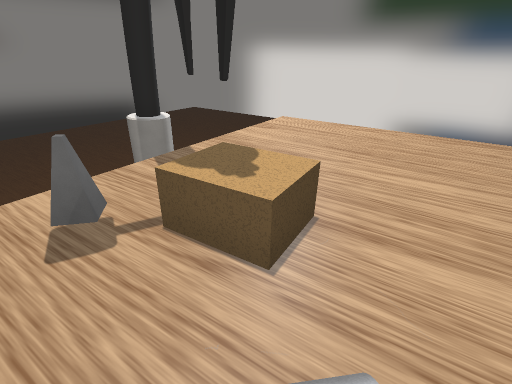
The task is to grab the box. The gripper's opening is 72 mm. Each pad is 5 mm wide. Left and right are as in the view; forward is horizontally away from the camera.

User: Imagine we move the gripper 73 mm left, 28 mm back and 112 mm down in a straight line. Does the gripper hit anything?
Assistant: Yes.
